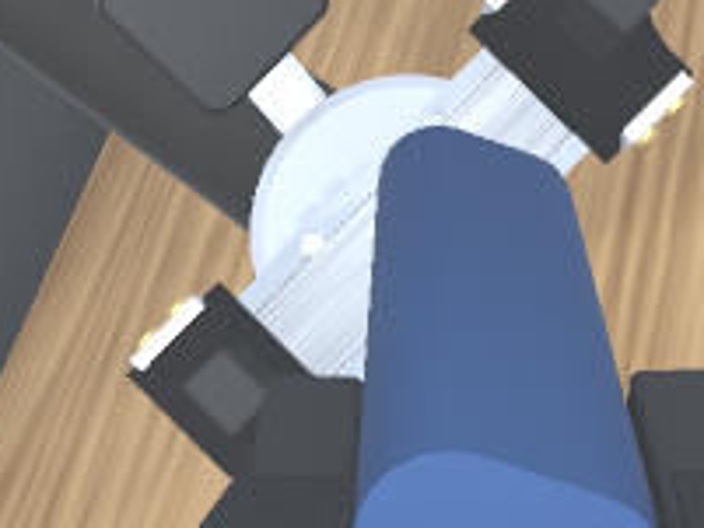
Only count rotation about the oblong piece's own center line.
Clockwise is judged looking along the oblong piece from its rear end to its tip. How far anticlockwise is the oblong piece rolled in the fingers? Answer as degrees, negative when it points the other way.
-21
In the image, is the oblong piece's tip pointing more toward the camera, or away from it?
away
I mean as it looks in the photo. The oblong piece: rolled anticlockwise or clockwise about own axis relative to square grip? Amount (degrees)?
clockwise, 21°
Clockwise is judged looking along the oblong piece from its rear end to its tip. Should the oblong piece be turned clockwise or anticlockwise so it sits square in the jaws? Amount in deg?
anticlockwise, 21°
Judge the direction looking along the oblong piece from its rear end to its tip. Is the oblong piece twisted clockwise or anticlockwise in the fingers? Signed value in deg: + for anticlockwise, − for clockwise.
-21
